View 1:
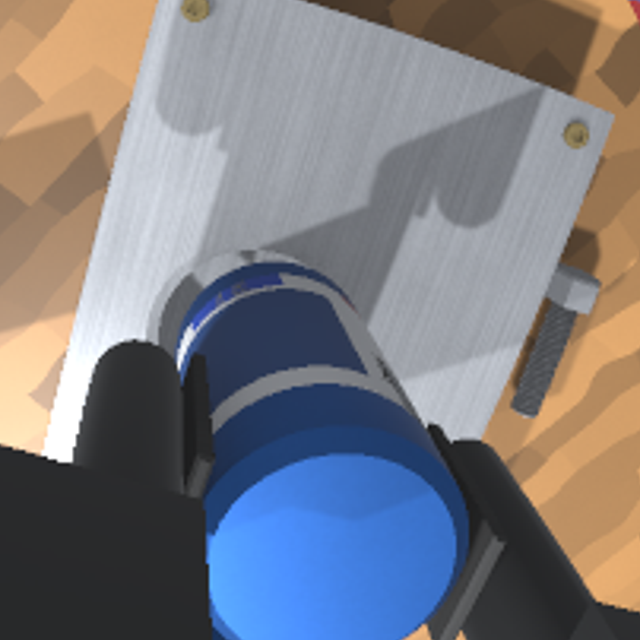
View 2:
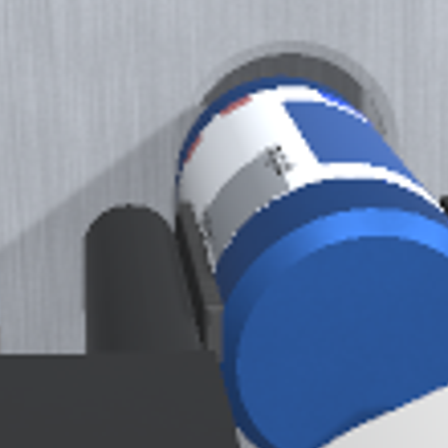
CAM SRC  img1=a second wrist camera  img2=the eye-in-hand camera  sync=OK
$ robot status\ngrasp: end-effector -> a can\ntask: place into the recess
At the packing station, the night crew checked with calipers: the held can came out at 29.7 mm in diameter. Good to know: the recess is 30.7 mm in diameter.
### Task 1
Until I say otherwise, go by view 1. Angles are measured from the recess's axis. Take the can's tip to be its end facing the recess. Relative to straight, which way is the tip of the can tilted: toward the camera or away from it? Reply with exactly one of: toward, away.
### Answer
away

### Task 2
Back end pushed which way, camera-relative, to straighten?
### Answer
Away from the camera.

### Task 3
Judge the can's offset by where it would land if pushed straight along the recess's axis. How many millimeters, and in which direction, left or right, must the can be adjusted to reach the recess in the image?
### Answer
2.6 mm, left

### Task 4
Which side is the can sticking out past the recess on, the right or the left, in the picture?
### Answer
right

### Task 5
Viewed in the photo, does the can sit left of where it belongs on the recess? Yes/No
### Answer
No

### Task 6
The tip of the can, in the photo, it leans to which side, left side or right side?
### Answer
left
